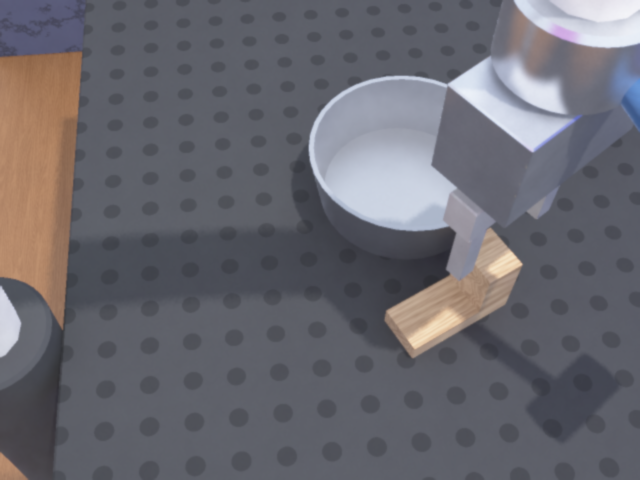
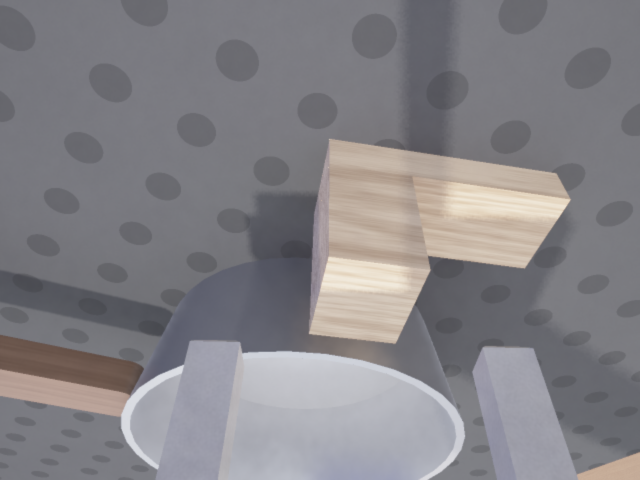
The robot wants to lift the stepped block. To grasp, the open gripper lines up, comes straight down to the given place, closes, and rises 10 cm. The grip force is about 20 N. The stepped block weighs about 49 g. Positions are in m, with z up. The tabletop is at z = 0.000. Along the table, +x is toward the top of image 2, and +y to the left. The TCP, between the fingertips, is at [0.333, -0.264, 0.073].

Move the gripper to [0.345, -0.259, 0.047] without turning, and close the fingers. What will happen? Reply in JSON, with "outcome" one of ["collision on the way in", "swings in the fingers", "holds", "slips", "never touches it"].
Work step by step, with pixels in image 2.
Open fingertips: [233, 247] and [449, 252]
Their height above the table: 0.047 m
Way in: clear.
The fingers overlap it by 0.009 m from their tips.
Width at the pads: 0.027 m
Once gripped, the pads press on it head-on.
Weight: about 49 g
Center of mass: [401, 227], 0.020 m horizontally from the middle of where it's gripped
The pads can hold that.
Answer: {"outcome": "holds"}

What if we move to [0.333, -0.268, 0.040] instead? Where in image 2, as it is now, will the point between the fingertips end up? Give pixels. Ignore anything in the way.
[368, 263]

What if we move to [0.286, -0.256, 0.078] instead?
[327, 448]

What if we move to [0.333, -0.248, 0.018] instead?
[305, 214]
